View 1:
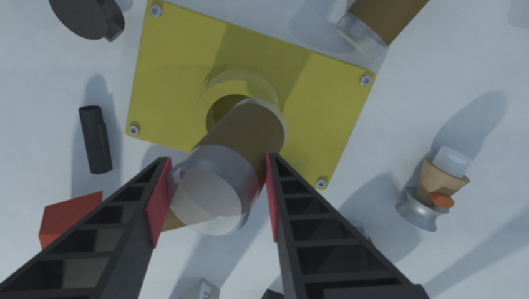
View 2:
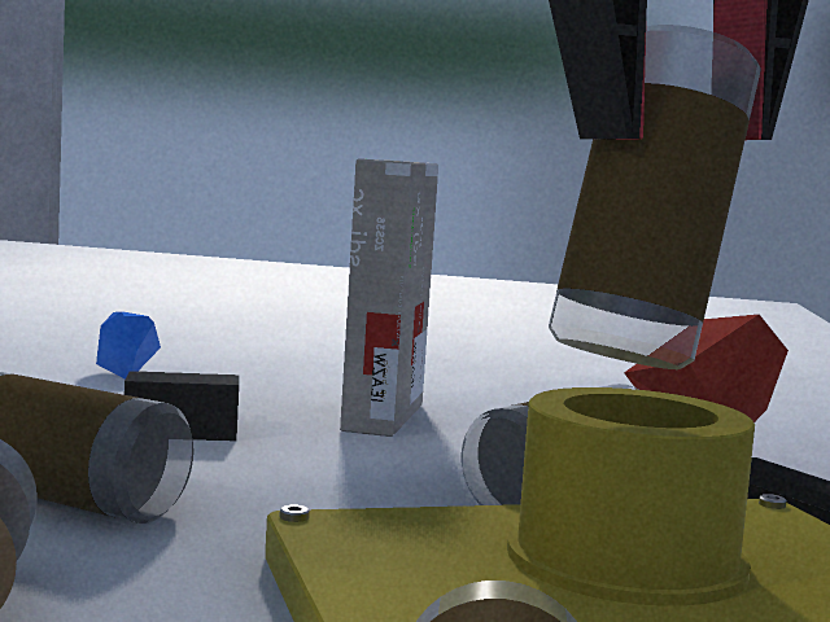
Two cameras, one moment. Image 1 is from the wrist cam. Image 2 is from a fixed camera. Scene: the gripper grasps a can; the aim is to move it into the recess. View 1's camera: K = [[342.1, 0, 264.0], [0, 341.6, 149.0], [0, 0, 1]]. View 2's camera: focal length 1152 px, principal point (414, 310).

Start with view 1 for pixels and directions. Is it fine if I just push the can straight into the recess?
Not yet. Tilt the can's rear end 14.6° to the right and 6.3° toward the viewer, pivoting on its leading end. Shift the can 10.2 mm to the left and 4.7 mm away from the viewer. Then guide it straight in.
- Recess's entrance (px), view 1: (236, 124)
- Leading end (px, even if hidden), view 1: (258, 125)
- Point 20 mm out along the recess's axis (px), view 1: (233, 139)
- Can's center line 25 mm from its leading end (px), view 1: (241, 150)
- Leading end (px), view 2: (617, 354)
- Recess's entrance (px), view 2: (640, 409)
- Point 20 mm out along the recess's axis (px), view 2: (649, 309)
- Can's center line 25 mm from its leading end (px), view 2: (647, 226)
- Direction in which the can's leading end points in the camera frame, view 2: [-0.24, 0.97, -0.08]
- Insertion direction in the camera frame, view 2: [-0.07, 0.99, 0.13]
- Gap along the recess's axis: 12.1 mm
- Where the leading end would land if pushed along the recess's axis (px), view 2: (612, 417)
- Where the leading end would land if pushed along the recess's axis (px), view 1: (258, 117)

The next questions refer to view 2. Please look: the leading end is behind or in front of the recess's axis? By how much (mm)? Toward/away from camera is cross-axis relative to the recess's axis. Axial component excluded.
10.0 mm in front

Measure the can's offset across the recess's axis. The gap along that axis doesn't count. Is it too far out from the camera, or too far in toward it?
Too far in toward the camera, 10.0 mm.
